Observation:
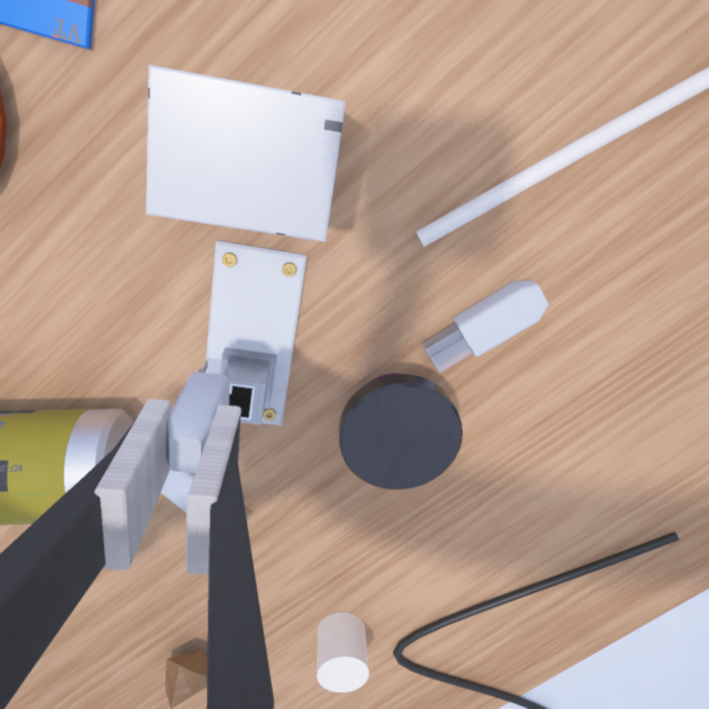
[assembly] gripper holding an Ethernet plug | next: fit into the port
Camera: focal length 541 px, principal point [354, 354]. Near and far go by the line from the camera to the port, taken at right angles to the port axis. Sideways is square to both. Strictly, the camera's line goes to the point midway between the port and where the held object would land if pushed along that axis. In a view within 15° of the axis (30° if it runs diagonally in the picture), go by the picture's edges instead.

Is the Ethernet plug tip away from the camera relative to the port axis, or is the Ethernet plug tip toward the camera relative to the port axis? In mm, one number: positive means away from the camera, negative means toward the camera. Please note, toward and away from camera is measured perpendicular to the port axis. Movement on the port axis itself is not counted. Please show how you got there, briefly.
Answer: Tip at [217, 374], port at [240, 402]
Gap along the axis ≈ 6.2 mm
Pushed straight in, it lands at [221, 366]
Its miss has a component of 27.8 px toward the camera
Scale that way ≈ 2.58 px/mm
Offset = 27.8 / 2.58 = 10.8 mm
Answer: -10.8
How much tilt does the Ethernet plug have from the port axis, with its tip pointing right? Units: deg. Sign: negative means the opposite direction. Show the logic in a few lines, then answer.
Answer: Tip at [217, 374]
30 mm back along its center line: [199, 420]
If it were straight, that would be at [199, 420]
The difference has a component of 0.0 px right
At about 3.67 px/mm, that's 0.0 / 3.67 = 0.0 mm
Its back end leans asin(0.0 / 30) = 0° that way
Answer: 0
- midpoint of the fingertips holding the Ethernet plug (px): [194, 436]
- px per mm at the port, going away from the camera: 2.5
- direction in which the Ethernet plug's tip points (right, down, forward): [-0.06, -0.39, 0.92]
